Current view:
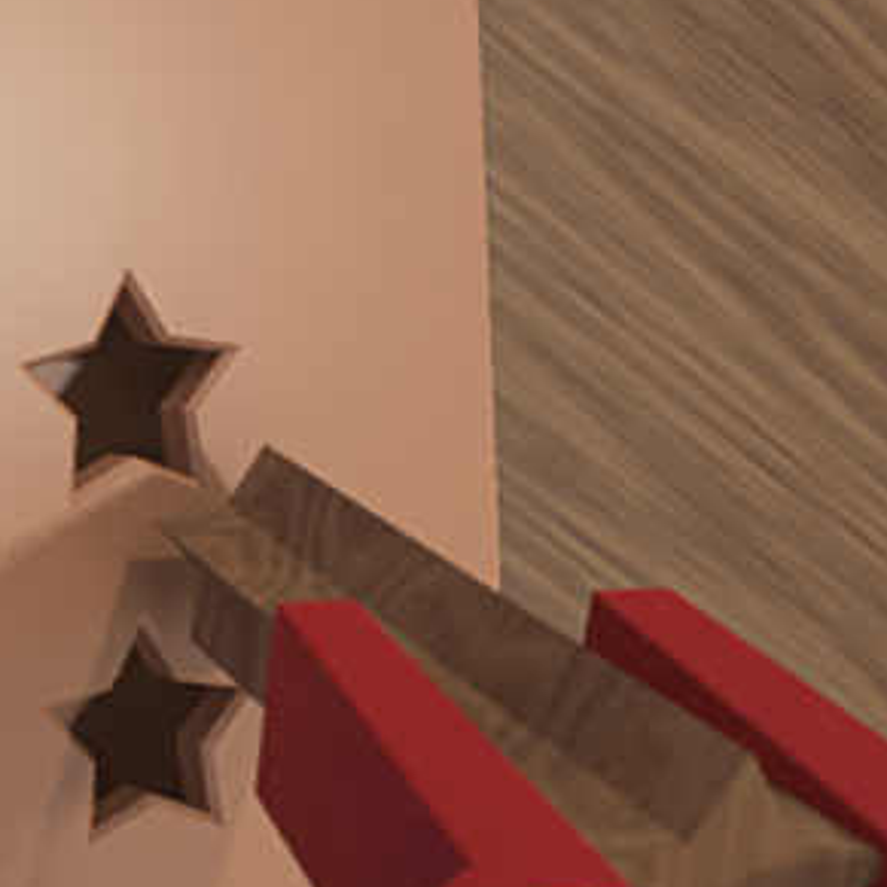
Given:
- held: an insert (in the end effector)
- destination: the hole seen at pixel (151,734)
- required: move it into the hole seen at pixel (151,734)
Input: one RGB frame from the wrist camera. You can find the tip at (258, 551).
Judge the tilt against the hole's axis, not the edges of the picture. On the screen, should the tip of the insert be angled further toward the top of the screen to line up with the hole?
No
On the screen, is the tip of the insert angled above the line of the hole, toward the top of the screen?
Yes
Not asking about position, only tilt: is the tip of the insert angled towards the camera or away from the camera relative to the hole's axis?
away
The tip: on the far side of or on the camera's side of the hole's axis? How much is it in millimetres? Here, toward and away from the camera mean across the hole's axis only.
far side, 3 mm
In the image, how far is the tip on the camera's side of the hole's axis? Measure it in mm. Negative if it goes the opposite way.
-3
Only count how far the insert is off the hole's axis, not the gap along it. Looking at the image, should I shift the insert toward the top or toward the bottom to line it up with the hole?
Shift it toward the bottom of the image.
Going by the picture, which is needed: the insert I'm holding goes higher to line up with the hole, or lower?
lower
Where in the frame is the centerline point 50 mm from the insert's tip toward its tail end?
(584, 799)
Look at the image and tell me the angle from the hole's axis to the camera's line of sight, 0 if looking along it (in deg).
31.5°
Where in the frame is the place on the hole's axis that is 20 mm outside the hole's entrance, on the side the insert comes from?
(298, 782)
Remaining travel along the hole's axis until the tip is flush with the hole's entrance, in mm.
4 mm
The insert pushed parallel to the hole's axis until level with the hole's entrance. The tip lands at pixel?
(231, 546)
